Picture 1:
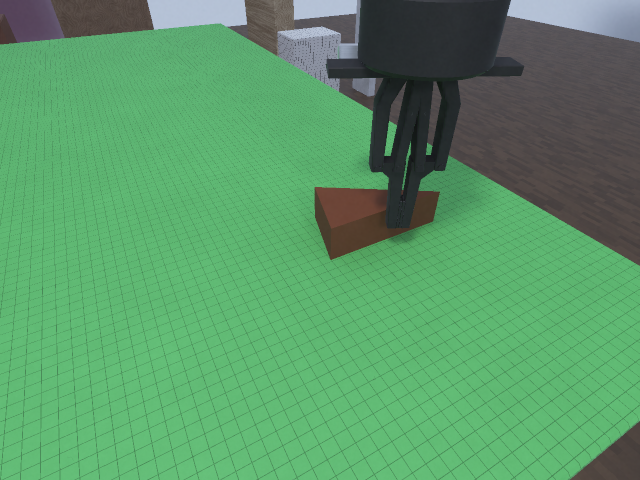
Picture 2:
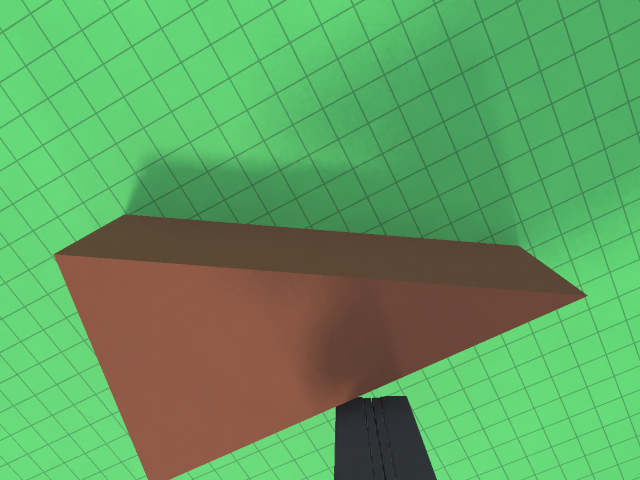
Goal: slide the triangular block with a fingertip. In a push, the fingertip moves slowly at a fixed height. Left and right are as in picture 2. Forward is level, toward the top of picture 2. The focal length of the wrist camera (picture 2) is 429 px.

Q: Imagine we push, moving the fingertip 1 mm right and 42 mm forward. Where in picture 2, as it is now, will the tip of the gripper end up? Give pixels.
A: [383, 252]

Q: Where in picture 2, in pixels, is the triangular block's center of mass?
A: [268, 318]

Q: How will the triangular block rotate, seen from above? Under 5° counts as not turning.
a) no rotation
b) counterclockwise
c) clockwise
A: b

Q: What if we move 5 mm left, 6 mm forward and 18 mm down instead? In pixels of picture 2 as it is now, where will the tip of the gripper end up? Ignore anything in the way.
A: [348, 351]

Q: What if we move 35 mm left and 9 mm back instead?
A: [229, 442]

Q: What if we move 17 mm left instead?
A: [303, 413]

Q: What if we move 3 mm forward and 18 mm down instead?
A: [364, 361]
